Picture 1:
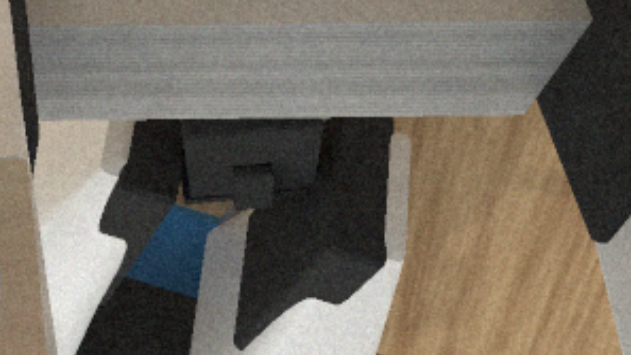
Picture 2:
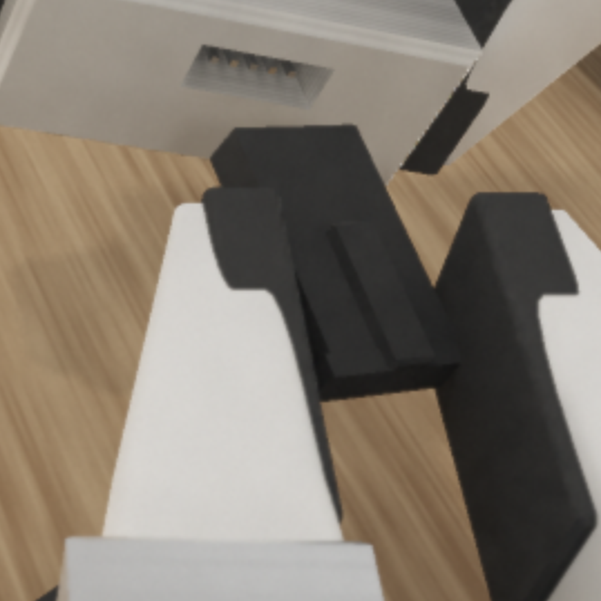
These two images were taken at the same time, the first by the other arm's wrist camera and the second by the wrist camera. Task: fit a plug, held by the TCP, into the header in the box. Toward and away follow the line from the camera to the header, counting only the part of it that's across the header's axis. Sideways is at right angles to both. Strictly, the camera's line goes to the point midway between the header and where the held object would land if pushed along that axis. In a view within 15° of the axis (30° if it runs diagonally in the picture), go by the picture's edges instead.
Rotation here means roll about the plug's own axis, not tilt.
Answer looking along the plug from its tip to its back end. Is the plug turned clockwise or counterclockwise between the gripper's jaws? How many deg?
19° counterclockwise
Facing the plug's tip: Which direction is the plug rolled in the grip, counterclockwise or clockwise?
counterclockwise
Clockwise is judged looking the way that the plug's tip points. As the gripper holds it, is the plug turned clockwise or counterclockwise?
clockwise
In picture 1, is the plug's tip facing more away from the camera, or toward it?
toward
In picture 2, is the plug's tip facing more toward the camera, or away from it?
away
